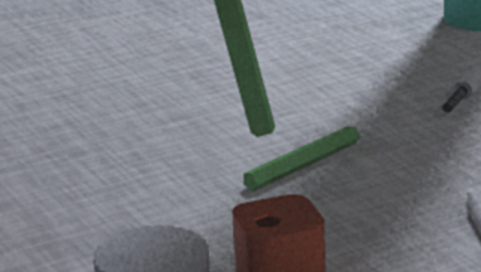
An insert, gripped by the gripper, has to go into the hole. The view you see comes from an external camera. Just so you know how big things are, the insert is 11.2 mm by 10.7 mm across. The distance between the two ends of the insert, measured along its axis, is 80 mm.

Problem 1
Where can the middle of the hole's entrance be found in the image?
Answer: (267, 221)
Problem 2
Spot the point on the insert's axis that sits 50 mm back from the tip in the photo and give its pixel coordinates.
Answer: (234, 25)
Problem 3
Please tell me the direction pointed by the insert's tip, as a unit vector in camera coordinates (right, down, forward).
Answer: [0.17, 0.87, 0.46]
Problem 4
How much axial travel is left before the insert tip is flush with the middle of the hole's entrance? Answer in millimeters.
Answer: 44.6 mm
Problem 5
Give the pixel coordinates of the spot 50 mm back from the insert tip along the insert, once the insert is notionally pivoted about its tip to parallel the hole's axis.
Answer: (258, 23)
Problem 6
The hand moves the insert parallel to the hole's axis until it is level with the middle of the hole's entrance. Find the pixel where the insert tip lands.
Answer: (268, 220)
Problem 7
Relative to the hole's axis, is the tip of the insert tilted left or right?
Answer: Right
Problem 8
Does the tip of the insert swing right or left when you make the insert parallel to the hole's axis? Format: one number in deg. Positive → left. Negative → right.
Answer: 11
